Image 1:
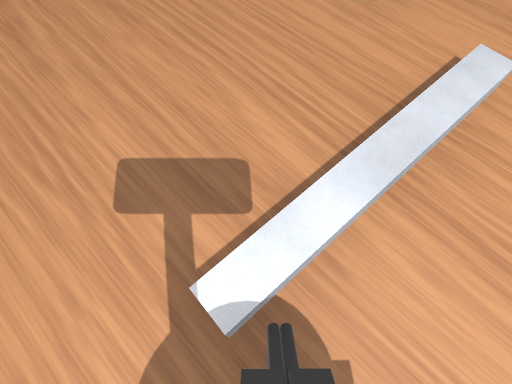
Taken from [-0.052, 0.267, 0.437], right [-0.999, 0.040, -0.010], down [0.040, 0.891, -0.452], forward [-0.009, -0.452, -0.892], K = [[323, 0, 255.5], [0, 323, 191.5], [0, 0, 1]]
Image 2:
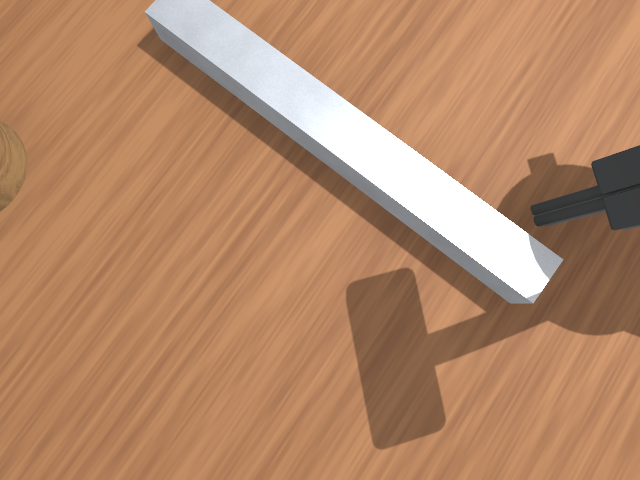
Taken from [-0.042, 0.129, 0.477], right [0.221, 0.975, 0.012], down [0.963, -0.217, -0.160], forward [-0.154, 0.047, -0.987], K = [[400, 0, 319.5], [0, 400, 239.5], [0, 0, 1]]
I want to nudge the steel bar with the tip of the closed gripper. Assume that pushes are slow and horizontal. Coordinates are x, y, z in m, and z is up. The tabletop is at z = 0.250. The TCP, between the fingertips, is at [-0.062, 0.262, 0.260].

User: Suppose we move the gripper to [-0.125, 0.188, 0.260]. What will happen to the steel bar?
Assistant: It slides along with almost no turn.
